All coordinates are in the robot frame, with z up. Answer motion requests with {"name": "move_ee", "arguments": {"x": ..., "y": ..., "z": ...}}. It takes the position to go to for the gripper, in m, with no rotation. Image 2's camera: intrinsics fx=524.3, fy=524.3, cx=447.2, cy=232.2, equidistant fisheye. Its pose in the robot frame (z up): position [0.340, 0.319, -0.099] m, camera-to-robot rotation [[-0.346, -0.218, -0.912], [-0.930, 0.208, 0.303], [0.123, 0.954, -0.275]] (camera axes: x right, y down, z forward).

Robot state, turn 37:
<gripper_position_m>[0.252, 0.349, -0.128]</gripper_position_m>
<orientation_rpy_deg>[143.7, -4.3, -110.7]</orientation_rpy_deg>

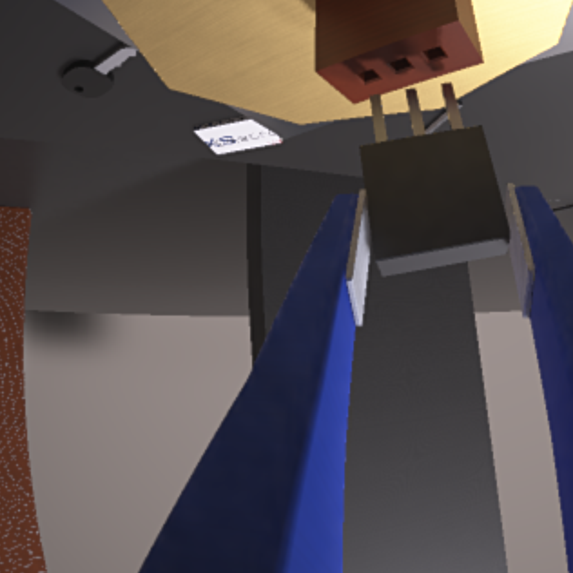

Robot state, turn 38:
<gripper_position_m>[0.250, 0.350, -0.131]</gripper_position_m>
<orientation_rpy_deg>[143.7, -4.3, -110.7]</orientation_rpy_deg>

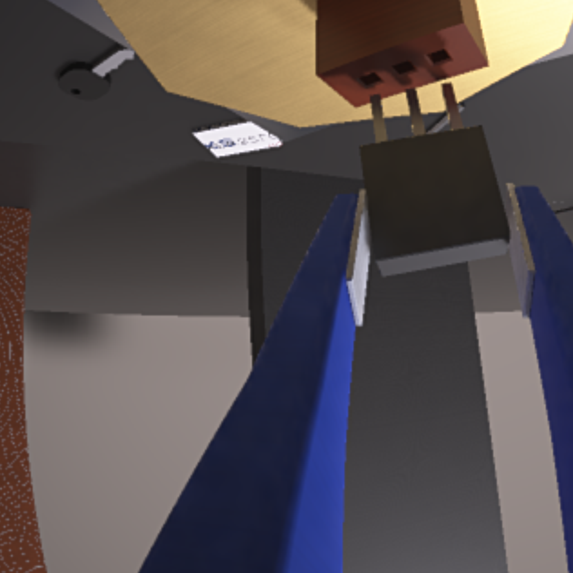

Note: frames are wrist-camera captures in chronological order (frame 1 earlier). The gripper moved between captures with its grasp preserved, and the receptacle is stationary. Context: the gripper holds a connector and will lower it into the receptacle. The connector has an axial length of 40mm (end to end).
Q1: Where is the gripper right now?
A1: [0.250, 0.350, -0.131]
